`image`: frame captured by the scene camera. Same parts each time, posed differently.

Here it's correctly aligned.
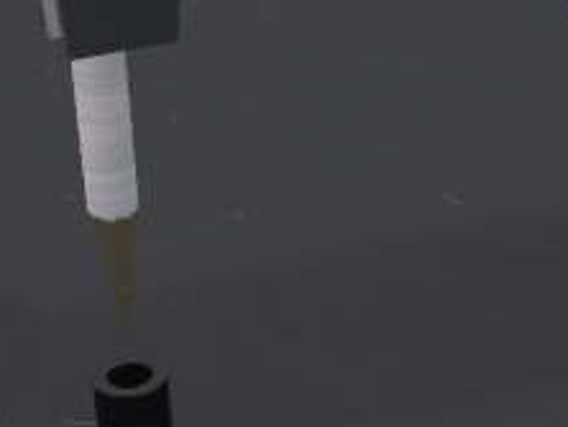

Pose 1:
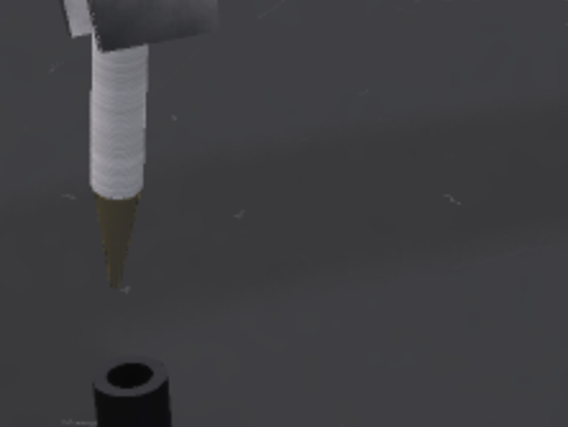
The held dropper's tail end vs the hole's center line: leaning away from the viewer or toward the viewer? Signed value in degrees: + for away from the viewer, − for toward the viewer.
-14.0
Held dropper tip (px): (115, 286)
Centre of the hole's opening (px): (129, 375)

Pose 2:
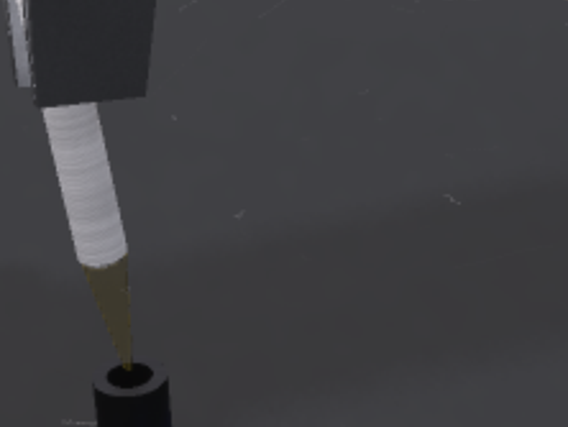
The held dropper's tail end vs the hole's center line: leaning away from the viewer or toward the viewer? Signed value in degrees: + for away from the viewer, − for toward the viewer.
1.4
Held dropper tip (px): (128, 368)
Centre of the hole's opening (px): (129, 375)

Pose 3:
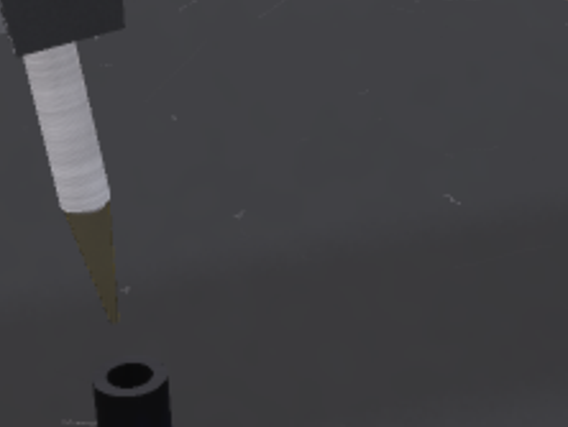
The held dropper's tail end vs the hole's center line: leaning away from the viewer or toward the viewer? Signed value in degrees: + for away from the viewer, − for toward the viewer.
3.2
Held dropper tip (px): (114, 321)
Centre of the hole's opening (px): (129, 375)
